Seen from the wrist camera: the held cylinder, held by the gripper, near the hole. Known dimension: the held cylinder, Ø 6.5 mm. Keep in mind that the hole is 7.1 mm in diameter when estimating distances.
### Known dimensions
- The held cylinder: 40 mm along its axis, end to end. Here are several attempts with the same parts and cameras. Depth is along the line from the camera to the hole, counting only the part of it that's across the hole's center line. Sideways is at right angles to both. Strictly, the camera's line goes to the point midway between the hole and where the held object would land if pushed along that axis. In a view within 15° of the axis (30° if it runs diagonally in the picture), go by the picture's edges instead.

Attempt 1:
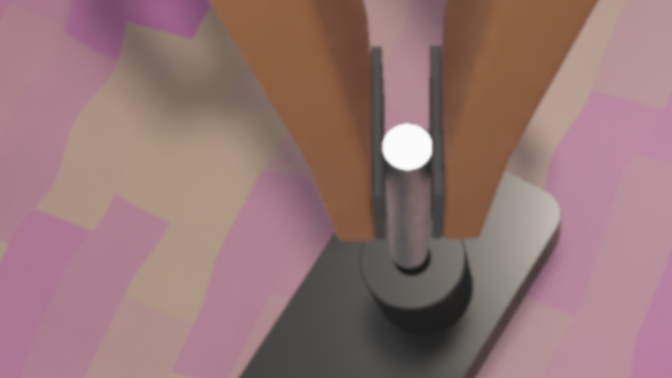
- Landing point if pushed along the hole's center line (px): (425, 289)

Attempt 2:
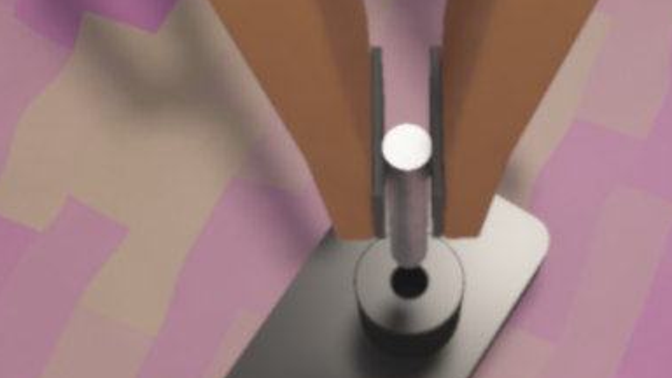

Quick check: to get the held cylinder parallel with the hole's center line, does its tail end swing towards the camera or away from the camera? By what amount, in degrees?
0.0°
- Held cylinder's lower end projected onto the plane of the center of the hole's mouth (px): (409, 280)

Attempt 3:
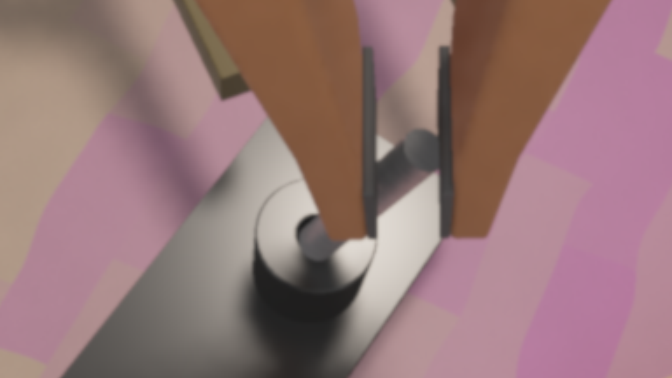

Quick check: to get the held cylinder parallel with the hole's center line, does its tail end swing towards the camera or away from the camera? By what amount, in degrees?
Towards, 3.3°
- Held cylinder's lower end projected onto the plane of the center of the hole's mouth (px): (315, 246)

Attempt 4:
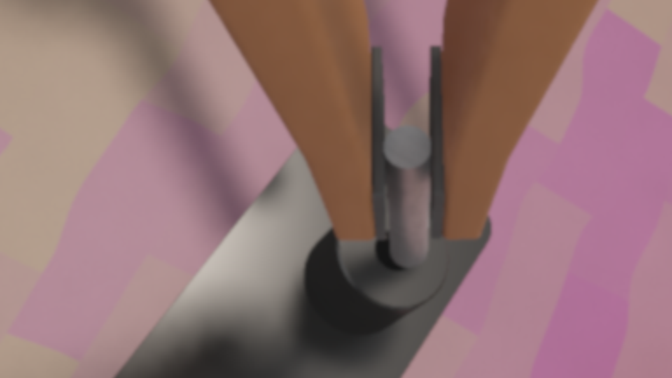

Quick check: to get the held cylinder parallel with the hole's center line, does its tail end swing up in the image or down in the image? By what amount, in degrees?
Down, 0.2°
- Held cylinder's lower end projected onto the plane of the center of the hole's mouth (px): (405, 252)
